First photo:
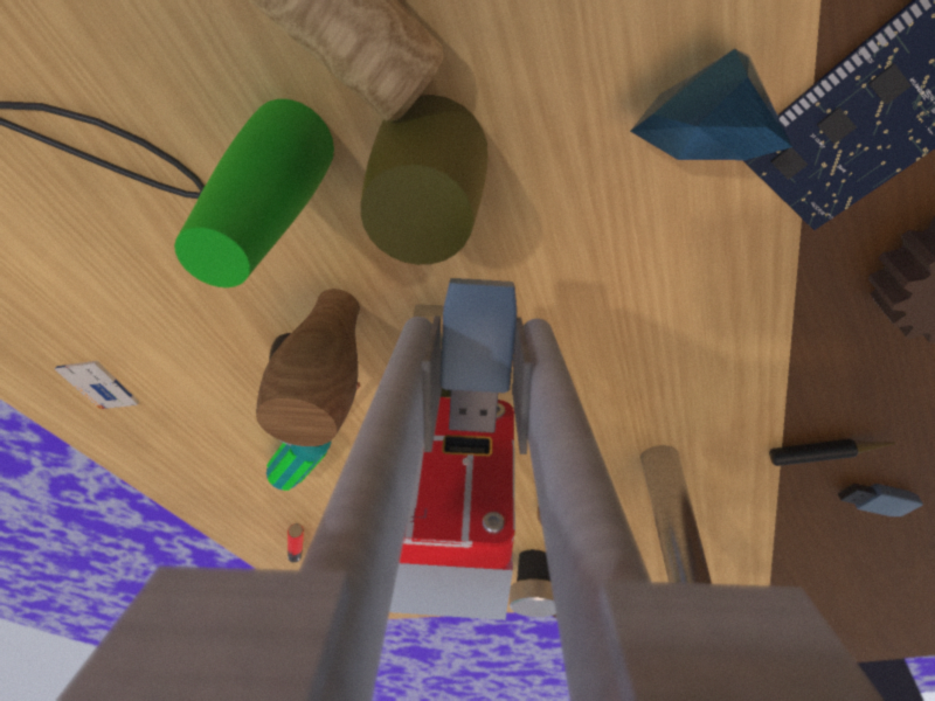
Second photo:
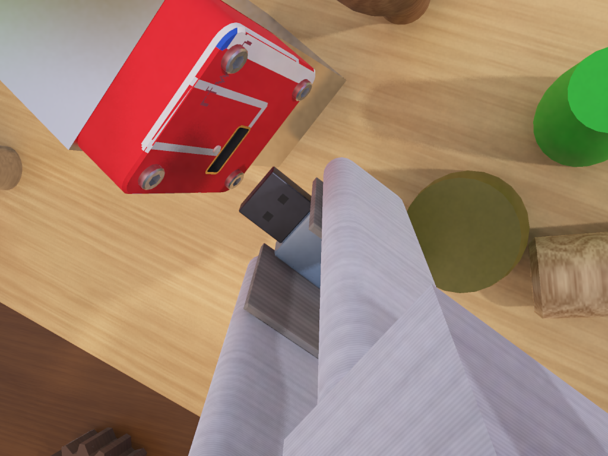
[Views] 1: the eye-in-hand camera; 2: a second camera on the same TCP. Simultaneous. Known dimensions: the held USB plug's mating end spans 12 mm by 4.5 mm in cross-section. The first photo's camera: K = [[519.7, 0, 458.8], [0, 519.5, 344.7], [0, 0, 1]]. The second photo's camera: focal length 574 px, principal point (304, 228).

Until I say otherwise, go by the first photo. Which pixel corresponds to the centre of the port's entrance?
(467, 445)
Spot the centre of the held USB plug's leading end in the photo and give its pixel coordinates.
(471, 427)
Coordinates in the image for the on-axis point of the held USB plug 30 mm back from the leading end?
(479, 317)
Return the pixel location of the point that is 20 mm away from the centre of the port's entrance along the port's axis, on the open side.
(467, 400)
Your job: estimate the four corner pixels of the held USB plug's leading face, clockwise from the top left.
(449, 422), (494, 425), (494, 433), (448, 430)
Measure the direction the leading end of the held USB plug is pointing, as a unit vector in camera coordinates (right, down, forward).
[-0.06, 0.95, 0.32]
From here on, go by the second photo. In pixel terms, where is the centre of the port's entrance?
(228, 150)
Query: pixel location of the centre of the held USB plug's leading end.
(255, 188)
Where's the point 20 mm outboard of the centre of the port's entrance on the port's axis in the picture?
(290, 209)
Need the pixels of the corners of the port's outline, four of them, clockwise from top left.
(239, 126), (249, 129), (217, 172), (206, 171)
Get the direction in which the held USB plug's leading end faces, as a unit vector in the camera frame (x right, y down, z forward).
[-0.77, -0.60, -0.24]
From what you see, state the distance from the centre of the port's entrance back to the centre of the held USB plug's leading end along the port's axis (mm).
11.6 mm
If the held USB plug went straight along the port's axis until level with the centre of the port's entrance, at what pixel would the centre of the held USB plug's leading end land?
(219, 154)
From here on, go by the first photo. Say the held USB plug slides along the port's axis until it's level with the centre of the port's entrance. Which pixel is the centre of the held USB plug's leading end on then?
(471, 452)
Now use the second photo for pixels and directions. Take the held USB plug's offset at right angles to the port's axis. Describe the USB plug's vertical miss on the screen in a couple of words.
Too far down
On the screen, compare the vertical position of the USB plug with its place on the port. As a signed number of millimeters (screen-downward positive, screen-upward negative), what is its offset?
+1.9 mm
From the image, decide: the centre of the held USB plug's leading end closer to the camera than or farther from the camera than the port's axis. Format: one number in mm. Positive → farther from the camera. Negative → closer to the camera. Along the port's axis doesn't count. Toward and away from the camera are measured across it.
-1.9
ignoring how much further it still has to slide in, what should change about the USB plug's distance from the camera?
make it farther
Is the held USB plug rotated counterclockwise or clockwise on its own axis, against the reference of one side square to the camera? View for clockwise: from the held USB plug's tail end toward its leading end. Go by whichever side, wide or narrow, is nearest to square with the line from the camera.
Counterclockwise
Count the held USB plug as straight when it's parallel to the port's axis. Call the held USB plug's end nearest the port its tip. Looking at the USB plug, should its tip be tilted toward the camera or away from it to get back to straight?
away
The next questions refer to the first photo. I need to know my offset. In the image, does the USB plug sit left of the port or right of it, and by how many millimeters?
Right of it, 1.2 mm
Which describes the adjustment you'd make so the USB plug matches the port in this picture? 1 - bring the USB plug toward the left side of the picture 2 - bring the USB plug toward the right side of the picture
1
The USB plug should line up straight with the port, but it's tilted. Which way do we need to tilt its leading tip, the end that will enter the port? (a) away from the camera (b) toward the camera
a
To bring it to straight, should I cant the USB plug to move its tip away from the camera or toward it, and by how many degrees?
Tip away from the camera, 26°
